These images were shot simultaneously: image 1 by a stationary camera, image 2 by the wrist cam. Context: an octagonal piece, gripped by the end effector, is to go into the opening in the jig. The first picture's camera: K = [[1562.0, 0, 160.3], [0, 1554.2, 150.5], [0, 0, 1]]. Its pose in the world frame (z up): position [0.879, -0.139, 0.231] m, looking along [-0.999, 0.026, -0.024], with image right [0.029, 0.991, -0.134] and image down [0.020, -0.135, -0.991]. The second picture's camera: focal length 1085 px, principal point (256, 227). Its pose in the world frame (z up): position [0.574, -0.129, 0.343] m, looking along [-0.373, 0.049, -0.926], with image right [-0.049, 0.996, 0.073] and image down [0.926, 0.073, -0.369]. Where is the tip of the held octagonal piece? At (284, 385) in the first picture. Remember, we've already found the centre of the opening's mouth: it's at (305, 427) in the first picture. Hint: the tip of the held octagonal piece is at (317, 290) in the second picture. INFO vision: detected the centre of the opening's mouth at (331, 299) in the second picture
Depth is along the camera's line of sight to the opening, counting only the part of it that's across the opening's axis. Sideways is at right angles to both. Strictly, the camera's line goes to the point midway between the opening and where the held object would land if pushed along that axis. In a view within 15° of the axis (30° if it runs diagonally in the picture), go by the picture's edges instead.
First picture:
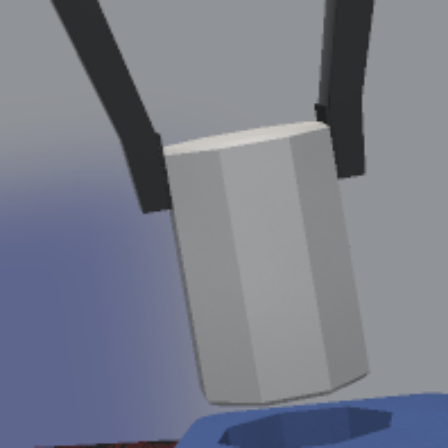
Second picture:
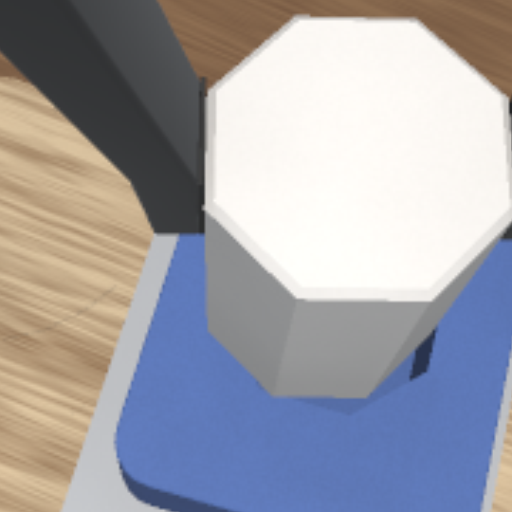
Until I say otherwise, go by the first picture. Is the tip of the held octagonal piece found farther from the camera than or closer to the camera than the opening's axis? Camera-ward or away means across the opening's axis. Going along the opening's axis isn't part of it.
closer
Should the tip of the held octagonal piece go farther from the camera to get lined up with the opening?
yes
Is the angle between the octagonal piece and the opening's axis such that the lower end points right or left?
right
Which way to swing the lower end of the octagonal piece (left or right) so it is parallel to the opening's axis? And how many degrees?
left, 2 degrees
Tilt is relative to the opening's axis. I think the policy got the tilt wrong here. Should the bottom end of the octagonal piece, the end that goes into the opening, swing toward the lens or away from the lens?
toward
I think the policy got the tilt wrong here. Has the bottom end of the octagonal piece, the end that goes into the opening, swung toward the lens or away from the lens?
away
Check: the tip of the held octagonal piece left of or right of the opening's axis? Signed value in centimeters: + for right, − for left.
-0.37
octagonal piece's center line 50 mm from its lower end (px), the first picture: (249, 178)
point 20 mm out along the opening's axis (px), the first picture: (294, 345)
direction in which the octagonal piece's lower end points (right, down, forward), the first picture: [0.17, 0.98, 0.05]
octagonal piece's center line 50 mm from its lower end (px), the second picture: (351, 180)
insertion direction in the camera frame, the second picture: [-0.07, 0.37, 0.93]
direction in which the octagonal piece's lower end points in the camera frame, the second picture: [-0.04, 0.35, 0.94]
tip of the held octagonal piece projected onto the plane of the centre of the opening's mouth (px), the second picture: (310, 309)
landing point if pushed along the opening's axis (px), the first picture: (290, 431)
